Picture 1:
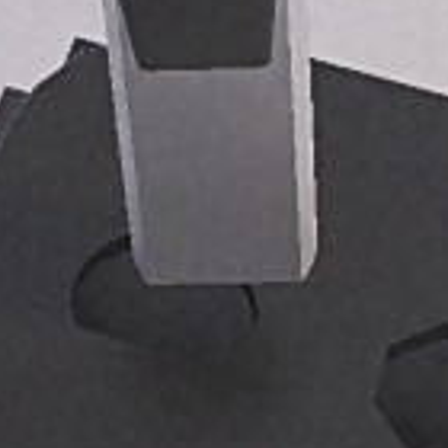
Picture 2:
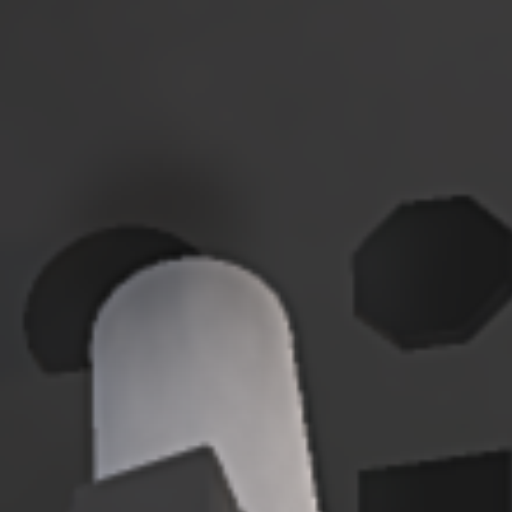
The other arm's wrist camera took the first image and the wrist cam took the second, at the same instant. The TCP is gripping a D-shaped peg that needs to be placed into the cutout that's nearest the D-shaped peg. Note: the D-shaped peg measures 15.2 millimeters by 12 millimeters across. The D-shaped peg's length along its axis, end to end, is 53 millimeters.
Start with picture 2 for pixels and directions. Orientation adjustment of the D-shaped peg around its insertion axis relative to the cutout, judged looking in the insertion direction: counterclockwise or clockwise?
clockwise

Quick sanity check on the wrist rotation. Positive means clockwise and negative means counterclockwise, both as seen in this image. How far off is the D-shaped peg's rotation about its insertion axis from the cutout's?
-17°

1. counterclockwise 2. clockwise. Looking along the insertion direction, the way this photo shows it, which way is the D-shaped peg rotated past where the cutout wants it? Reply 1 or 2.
1

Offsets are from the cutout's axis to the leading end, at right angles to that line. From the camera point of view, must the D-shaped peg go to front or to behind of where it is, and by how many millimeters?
To behind, 0.9 mm

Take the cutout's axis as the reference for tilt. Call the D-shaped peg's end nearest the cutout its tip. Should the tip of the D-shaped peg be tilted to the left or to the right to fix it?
The tip should be tilted to the left.

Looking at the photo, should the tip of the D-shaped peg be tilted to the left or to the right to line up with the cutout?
To the left.

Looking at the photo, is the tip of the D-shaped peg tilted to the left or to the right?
To the right.

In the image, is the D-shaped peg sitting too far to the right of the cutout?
Yes
